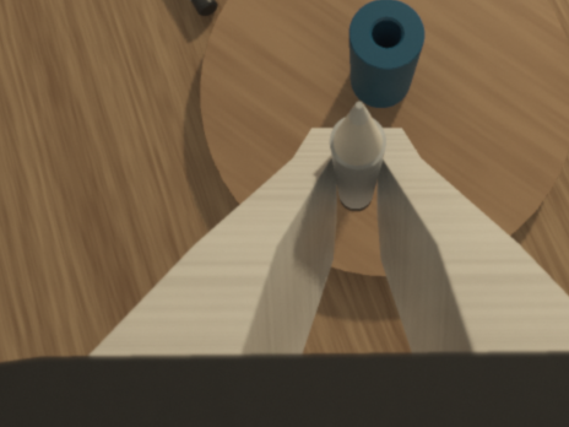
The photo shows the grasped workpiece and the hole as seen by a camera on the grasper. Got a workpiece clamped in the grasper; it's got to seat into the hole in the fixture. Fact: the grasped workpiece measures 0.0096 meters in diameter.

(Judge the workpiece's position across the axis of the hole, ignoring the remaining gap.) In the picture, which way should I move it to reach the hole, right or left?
right

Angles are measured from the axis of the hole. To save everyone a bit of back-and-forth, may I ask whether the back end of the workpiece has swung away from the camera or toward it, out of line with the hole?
Away

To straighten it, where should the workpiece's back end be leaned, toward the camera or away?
It should be leaned toward the camera.

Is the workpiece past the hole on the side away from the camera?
No

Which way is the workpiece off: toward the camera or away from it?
Toward the camera, 55.9 mm.

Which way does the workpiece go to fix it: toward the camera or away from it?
Away from the camera, 55.9 mm.
